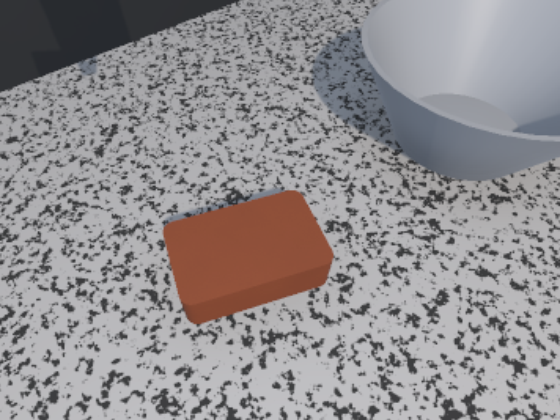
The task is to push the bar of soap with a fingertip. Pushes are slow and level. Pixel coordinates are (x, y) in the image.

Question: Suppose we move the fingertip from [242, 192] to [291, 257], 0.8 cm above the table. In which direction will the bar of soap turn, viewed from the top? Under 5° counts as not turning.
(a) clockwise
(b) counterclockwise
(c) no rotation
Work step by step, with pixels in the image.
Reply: In the image, it goes mostly down.
The center of mass is at [246, 254].
The push's line passes right of the center of mass.
Pushing down, right of the center of mass, turns it clockwise.
Answer: a
